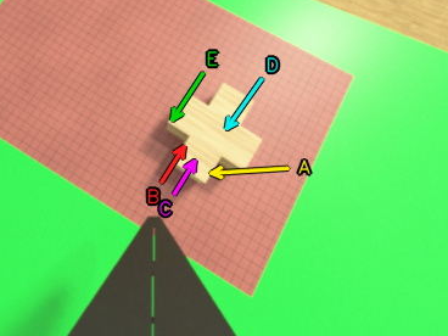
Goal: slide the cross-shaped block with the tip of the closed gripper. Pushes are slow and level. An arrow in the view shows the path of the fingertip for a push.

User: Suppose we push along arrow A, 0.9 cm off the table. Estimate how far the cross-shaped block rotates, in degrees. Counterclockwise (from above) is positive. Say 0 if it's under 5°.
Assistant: -30
